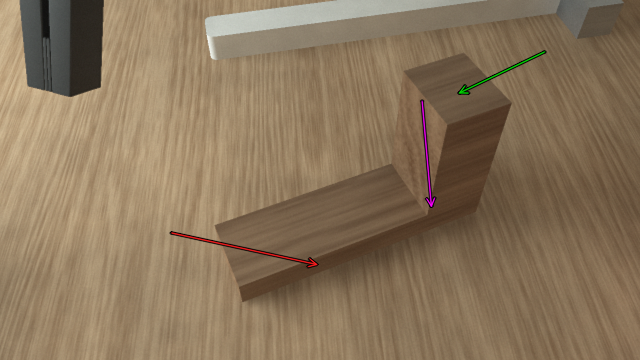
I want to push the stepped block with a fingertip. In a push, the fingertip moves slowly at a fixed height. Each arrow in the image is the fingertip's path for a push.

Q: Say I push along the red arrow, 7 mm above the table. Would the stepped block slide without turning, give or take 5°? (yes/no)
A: no
